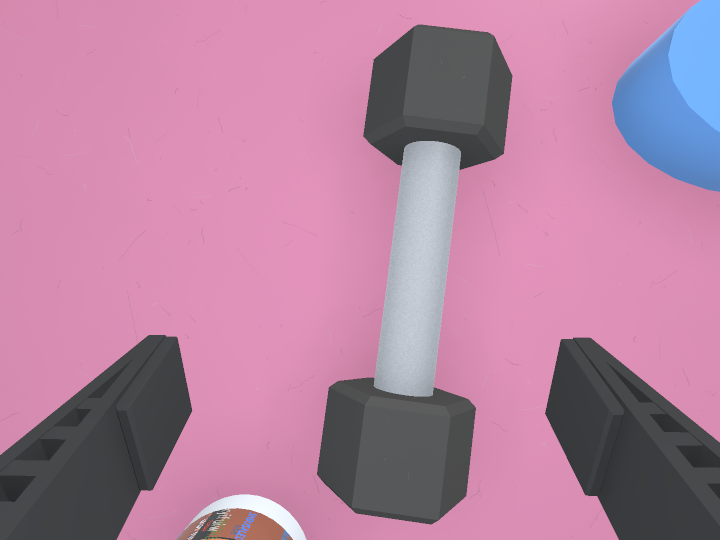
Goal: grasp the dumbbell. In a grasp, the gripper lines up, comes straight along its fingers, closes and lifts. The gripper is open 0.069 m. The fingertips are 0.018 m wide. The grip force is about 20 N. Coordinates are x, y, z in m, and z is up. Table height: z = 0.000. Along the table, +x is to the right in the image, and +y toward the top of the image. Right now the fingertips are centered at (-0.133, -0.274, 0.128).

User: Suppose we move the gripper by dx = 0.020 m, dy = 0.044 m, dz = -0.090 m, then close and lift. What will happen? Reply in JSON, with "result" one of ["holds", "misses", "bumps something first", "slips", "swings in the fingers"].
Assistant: {"result": "slips"}
